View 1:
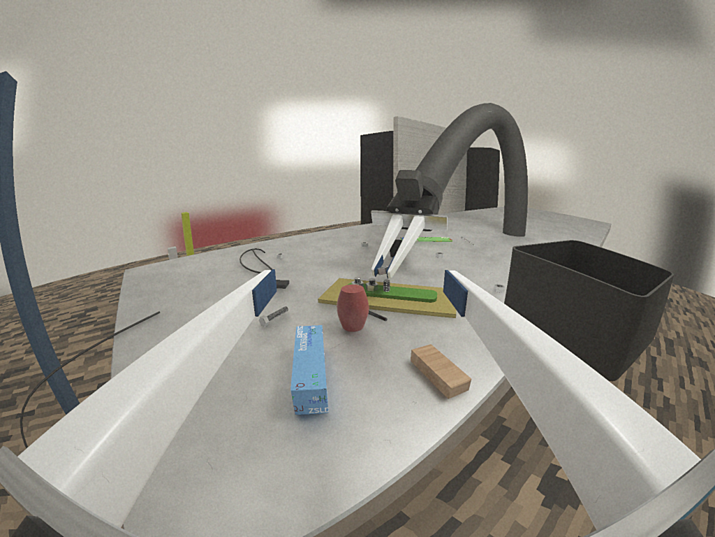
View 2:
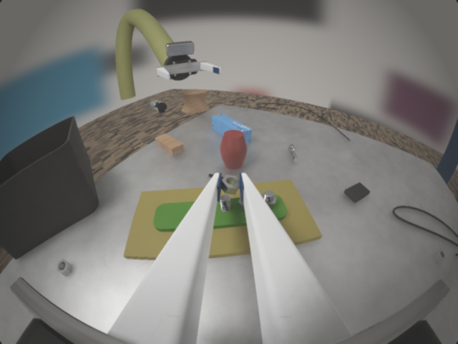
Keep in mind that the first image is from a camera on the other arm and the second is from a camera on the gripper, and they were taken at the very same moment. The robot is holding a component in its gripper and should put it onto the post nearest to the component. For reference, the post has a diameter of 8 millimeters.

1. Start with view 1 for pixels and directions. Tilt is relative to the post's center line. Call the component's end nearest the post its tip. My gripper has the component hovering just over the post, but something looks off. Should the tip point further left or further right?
Further left.

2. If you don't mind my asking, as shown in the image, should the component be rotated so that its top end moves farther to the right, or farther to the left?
Its top end should move 13.9° farther to the right.

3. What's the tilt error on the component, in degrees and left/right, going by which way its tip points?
13.9° right

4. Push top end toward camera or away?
toward

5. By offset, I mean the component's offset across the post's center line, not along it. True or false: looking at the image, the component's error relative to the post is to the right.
False

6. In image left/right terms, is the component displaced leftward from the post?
Yes
